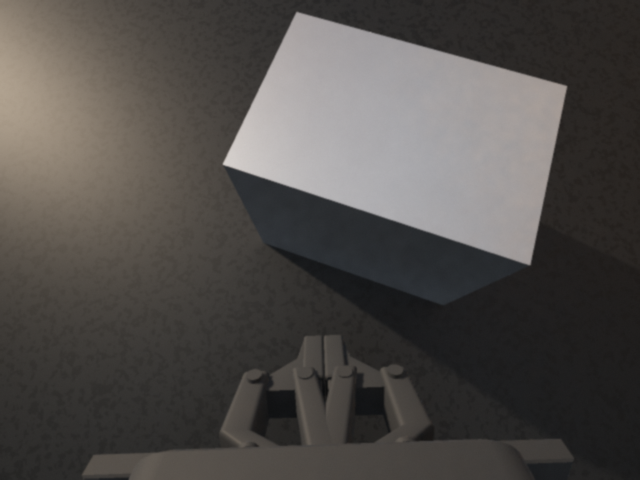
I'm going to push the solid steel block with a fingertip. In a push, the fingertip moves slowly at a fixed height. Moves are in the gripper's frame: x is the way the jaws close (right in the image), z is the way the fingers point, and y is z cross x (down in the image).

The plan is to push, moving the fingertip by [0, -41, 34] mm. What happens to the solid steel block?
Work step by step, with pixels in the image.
The push goes from [323, 350] to [317, 212].
In the image, it goes mostly up.
The center of mass is at [381, 181]. Projected to the push's height, it's at [379, 187].
The push's line passes left of the center of mass.
Pushing up, left of the center of mass, turns it clockwise.
Answer: It slides, and turns clockwise by about 10° (seen from above).
